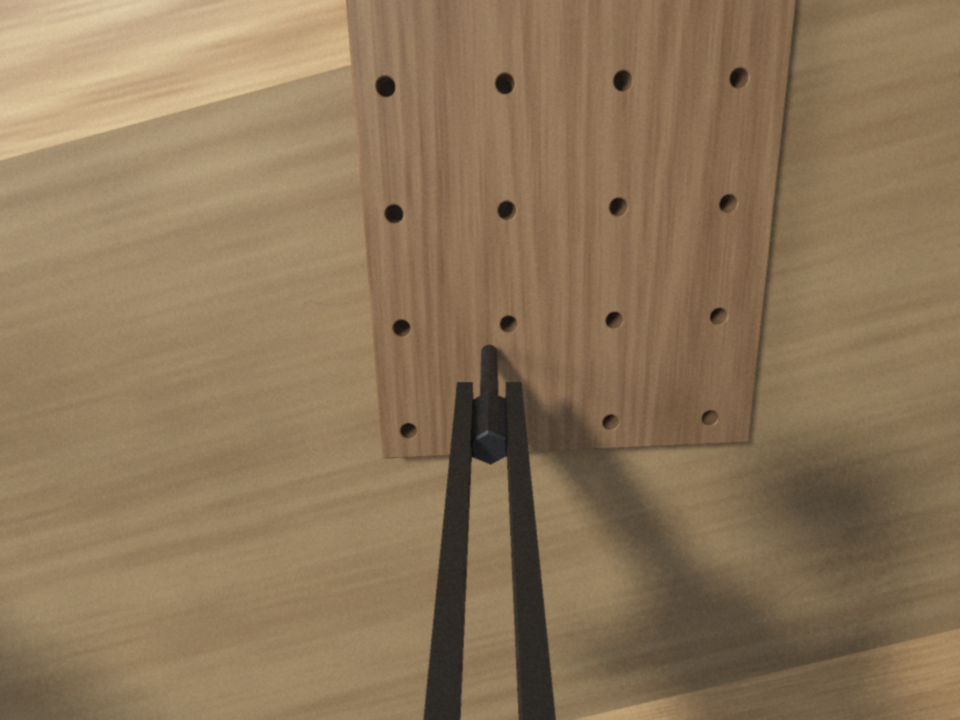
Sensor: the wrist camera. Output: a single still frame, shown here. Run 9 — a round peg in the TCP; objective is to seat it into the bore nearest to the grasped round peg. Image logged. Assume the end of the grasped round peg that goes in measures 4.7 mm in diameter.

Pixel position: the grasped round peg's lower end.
(489, 351)

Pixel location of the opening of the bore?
(508, 324)

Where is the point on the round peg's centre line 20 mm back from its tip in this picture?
(489, 384)

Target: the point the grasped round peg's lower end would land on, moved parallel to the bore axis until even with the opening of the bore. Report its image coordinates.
(488, 349)

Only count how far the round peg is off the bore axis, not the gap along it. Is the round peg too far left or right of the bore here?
left

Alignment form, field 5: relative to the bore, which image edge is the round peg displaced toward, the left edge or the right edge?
Left edge

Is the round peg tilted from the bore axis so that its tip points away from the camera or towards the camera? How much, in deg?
7.6° towards

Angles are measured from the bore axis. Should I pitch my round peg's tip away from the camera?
Yes.

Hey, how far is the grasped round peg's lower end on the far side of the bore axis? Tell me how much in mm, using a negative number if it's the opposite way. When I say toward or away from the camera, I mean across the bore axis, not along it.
5

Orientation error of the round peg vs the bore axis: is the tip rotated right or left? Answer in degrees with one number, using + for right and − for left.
5.5
